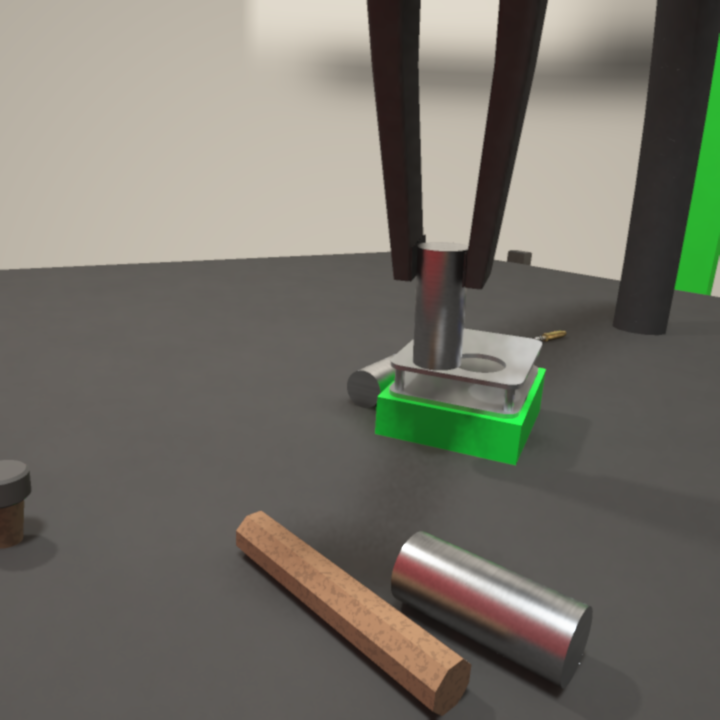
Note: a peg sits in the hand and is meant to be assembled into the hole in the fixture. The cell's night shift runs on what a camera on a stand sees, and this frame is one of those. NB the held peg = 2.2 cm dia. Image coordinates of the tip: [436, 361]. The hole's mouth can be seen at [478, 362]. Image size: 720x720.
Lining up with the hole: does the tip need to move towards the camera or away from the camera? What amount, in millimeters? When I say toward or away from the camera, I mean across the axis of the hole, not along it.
31.9 mm away
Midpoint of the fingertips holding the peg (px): [442, 276]
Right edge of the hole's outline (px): [506, 365]
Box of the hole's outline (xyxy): [451, 353, 506, 372]
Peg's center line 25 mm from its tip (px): [439, 308]
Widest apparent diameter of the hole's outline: 55 px
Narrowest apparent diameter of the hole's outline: 19 px
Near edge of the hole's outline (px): [478, 372]
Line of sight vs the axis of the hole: 70°
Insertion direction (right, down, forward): [-0.03, 0.94, 0.35]
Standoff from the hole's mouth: 10.3 mm
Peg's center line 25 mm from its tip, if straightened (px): [440, 308]
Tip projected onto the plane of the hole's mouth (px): [435, 382]
